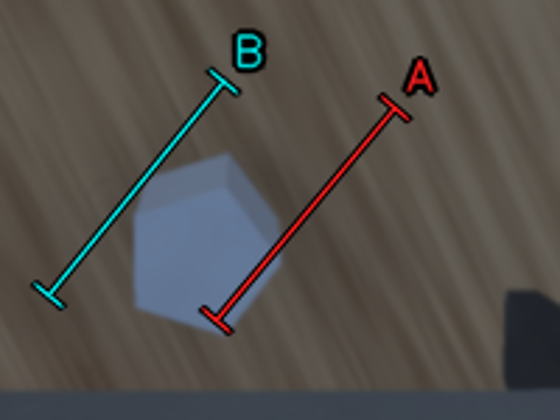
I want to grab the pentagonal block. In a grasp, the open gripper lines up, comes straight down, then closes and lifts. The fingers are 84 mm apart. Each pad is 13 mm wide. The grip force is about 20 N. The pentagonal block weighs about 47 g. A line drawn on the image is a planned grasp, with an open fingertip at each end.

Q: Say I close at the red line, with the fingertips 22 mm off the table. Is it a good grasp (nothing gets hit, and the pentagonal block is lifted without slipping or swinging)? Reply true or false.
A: false
